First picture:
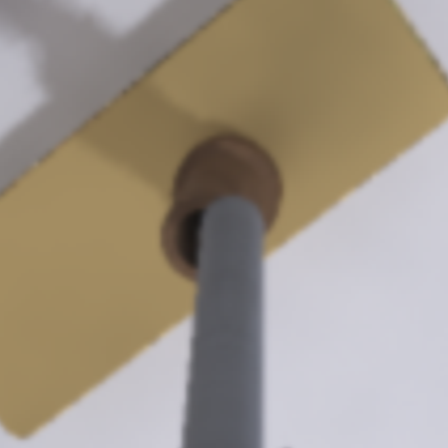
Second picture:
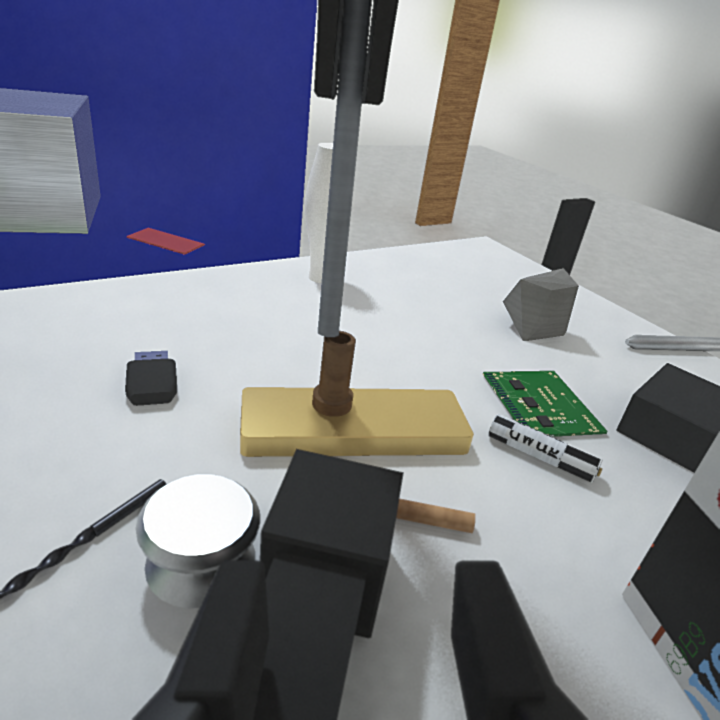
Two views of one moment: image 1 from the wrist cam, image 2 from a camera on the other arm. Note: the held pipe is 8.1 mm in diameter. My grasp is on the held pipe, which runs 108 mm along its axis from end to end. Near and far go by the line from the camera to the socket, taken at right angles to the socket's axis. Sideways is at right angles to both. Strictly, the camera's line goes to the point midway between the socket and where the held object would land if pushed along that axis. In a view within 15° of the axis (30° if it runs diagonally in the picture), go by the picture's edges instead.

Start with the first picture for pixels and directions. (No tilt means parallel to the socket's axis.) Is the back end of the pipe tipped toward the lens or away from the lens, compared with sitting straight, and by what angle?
Away from the lens, 4°
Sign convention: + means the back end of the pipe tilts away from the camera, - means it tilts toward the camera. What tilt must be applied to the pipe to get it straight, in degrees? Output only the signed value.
-4
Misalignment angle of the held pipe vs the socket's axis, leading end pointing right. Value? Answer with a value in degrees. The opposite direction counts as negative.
-7
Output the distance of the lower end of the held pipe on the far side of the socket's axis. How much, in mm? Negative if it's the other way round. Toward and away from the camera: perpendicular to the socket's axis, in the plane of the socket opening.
-3.9
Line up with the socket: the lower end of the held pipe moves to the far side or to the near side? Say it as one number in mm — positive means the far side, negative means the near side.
3.9
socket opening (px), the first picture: (205, 240)
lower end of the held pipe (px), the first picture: (232, 226)
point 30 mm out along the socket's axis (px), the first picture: (173, 305)
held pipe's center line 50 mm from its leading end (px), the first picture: (224, 400)
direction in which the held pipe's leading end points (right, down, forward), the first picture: [-0.07, -0.55, 0.83]
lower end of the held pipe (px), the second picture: (328, 333)
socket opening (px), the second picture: (340, 338)
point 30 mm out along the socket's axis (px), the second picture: (349, 264)
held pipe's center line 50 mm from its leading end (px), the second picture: (340, 196)
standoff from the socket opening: 1.7 mm
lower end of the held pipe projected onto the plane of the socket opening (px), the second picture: (327, 337)
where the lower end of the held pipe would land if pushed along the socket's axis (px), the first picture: (234, 222)
